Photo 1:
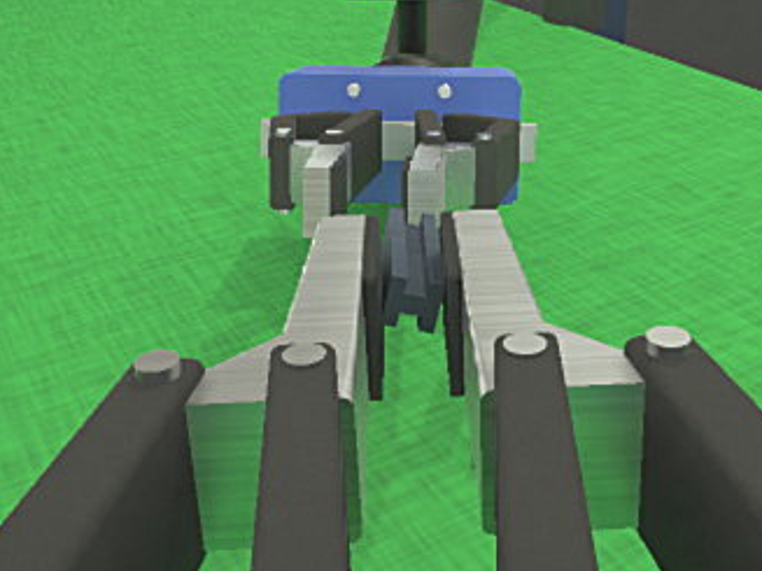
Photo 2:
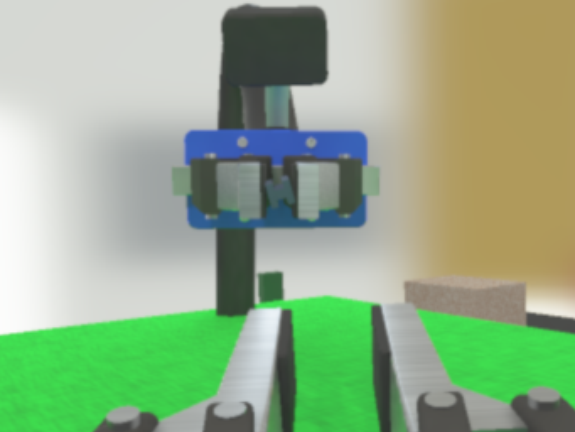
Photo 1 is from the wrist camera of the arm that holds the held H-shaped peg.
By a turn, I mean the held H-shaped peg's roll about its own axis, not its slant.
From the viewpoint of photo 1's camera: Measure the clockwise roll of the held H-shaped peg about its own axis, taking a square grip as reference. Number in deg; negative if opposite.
14
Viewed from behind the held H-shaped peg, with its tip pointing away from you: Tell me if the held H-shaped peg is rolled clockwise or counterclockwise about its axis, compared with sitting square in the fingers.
clockwise
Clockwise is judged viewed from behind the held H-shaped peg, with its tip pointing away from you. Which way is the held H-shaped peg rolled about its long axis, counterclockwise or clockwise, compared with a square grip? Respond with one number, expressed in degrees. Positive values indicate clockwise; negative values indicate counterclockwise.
14
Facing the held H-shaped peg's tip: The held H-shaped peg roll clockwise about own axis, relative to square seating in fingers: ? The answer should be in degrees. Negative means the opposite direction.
-14
